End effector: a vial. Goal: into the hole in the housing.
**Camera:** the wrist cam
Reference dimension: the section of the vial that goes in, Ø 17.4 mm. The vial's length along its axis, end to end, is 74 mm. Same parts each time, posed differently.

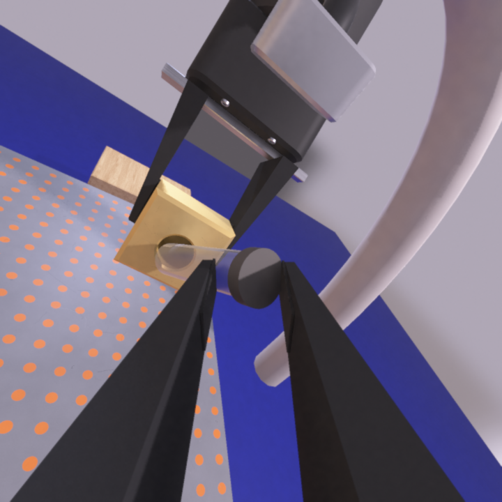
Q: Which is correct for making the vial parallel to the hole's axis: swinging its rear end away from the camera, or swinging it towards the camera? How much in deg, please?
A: 22.0° away
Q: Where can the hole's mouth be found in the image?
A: [175, 253]

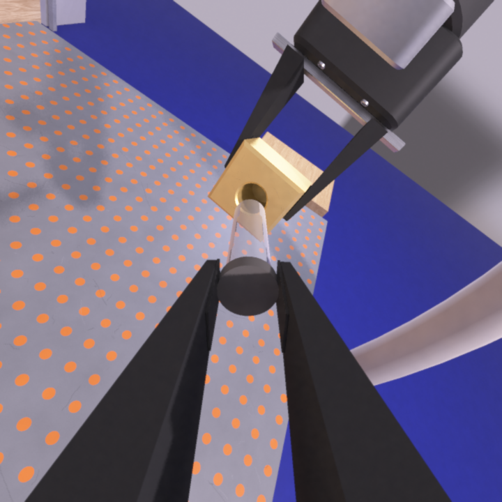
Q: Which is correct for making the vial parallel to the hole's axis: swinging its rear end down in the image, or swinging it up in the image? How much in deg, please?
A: 3.9° up
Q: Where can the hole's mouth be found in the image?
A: [251, 199]

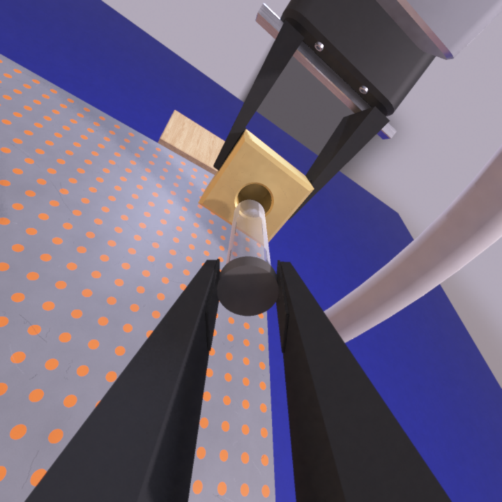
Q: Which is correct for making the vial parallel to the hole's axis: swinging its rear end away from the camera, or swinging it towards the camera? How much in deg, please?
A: 0.4° away
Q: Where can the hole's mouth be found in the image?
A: [254, 201]

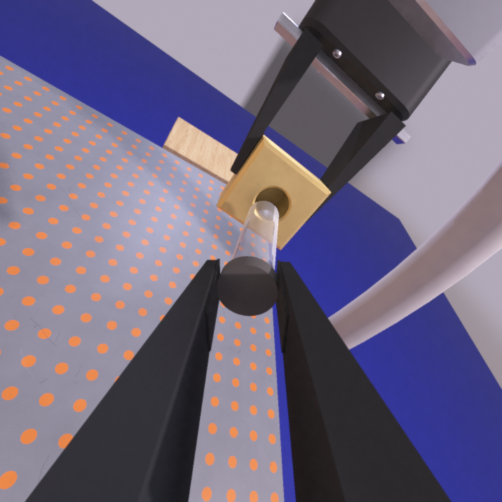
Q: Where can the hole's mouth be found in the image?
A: [272, 205]

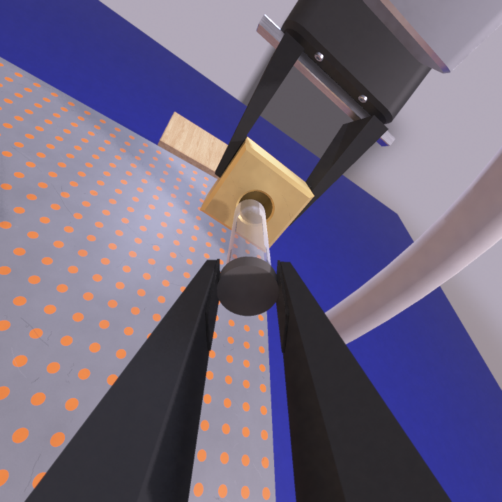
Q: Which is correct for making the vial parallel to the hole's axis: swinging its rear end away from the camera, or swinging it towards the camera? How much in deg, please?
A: 0.0°
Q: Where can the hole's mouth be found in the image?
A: [255, 208]

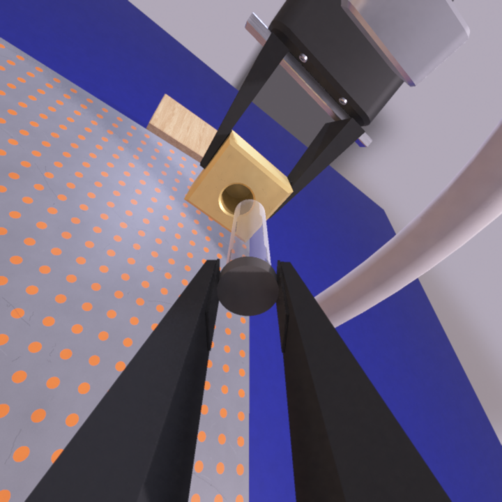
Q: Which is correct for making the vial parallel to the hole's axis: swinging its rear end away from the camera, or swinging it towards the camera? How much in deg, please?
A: 2.1° away
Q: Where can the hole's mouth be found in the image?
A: [237, 200]

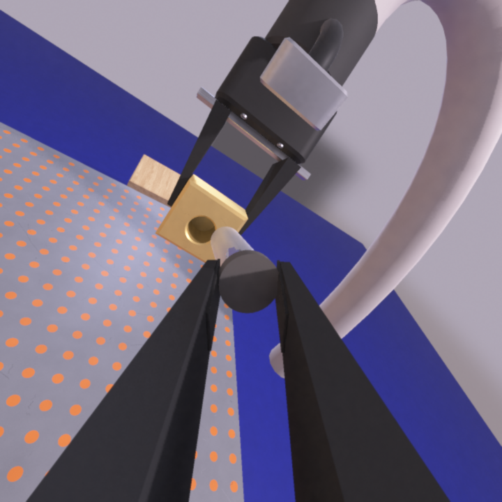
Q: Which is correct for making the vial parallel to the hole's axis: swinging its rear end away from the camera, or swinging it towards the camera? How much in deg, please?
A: 8.2° away
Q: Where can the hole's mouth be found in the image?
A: [201, 230]

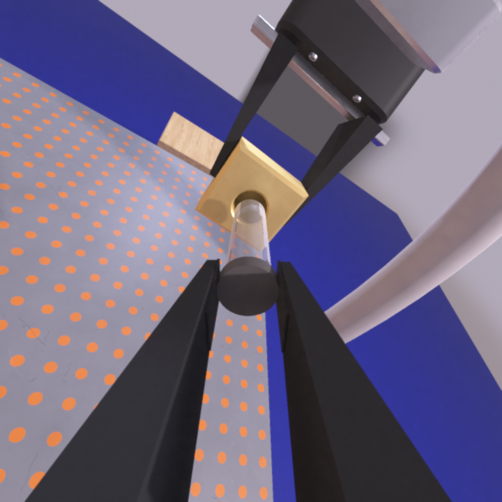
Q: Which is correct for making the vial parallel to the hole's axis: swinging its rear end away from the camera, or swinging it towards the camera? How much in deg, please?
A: 0.0°
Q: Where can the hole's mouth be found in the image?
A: [249, 208]
